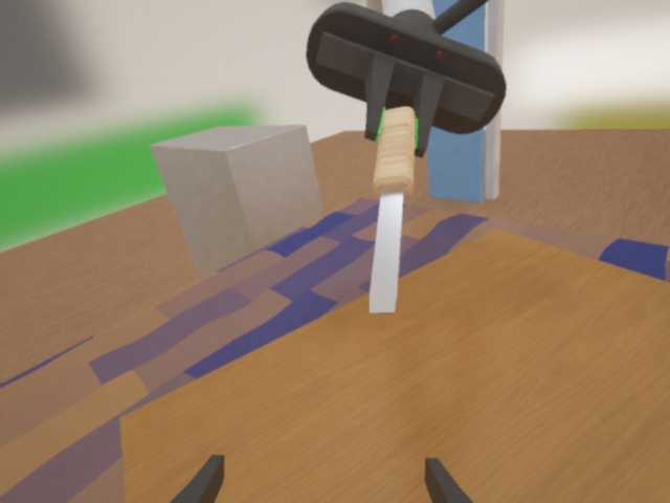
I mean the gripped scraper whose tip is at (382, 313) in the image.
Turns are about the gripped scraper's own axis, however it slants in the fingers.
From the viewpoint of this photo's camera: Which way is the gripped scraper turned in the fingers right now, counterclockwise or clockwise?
Counterclockwise
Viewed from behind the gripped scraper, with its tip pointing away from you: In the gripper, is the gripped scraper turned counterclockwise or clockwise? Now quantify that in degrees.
Clockwise, 30.8 degrees
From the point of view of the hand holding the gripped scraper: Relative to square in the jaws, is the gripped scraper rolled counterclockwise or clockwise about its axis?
Clockwise
